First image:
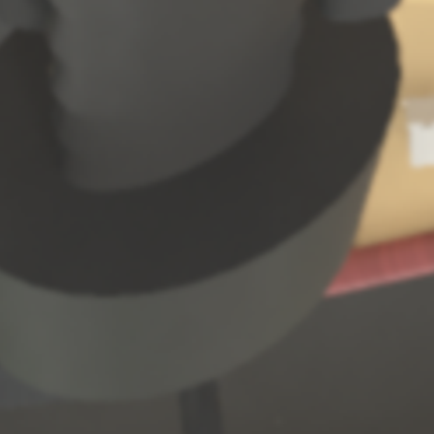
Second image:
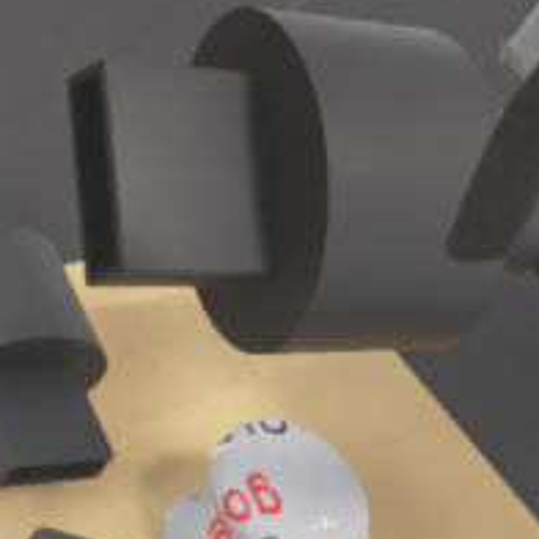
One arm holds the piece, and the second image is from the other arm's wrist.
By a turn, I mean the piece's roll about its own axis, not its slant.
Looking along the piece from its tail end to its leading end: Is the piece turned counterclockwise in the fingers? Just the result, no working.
yes

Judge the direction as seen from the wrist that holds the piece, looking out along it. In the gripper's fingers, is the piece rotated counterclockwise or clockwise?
counterclockwise

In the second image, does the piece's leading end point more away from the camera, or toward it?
toward

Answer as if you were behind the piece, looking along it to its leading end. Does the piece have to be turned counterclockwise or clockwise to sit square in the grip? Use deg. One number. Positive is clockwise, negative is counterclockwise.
+30

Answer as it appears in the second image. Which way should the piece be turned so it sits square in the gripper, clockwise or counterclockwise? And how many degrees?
counterclockwise, 30°
